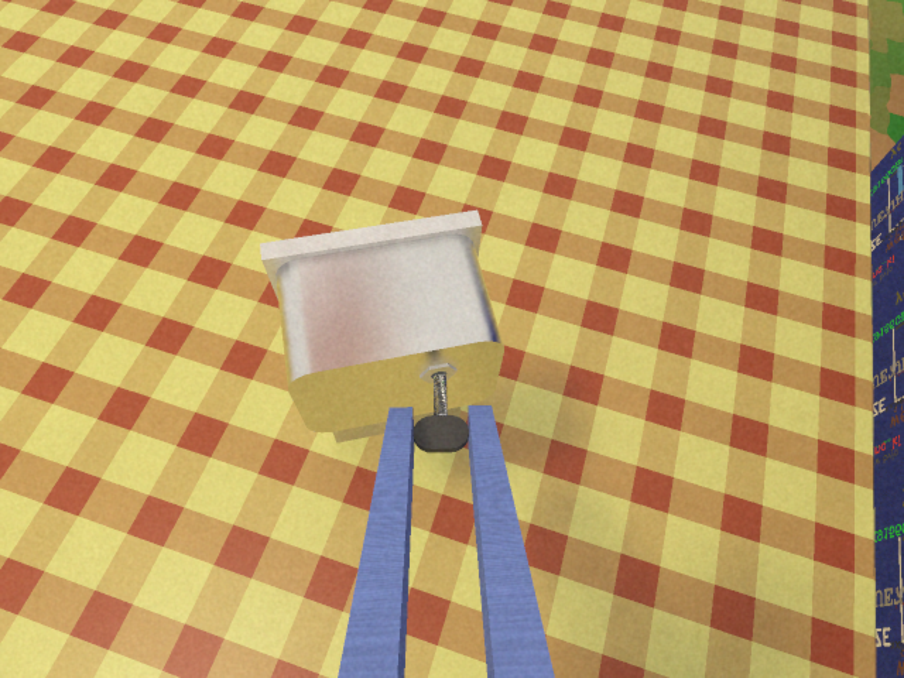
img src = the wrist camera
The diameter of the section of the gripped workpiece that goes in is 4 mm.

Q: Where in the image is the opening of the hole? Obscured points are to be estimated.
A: (438, 375)
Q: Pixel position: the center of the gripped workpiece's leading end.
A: (440, 377)
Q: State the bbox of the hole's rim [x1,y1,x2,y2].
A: [430, 371, 446, 378]
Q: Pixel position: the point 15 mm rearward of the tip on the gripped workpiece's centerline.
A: (440, 420)
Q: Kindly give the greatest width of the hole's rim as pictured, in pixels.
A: 16
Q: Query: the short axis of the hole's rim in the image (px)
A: 7
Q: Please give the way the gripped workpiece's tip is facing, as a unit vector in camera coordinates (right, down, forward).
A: [-0.04, -0.75, 0.66]
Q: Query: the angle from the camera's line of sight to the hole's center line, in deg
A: 66
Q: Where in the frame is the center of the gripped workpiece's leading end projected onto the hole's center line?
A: (440, 381)
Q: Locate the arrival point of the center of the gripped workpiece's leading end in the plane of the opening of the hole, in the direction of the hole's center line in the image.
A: (438, 371)
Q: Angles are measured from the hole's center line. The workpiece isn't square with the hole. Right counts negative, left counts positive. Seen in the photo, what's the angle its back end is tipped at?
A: 10°
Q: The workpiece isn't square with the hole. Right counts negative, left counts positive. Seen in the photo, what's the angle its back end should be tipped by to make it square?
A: -10°
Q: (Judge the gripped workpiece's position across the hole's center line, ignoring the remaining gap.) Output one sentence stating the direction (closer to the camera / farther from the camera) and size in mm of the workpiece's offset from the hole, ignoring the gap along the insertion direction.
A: The workpiece is 2.7 mm closer to the camera.
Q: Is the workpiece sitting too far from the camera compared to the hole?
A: No
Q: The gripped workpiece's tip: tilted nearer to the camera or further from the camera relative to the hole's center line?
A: further
